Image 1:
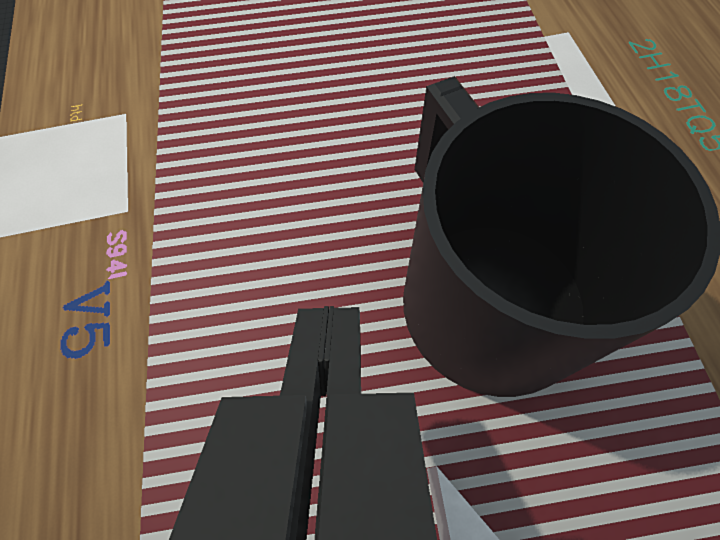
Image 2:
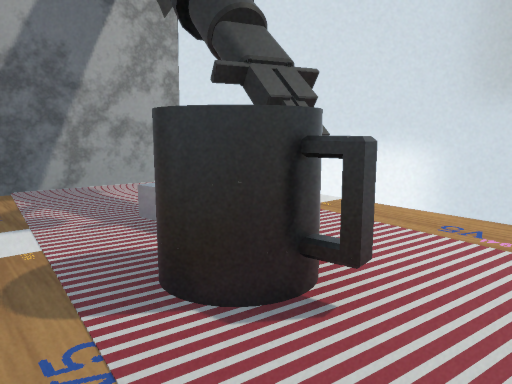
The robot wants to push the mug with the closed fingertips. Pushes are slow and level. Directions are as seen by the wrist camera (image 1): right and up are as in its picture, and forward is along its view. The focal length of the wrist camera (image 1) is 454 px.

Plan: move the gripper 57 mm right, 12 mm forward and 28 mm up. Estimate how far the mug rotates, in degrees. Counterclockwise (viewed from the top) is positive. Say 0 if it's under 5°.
0

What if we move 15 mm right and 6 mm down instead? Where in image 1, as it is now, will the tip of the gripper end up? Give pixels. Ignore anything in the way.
[381, 344]

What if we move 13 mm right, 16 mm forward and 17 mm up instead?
[374, 264]
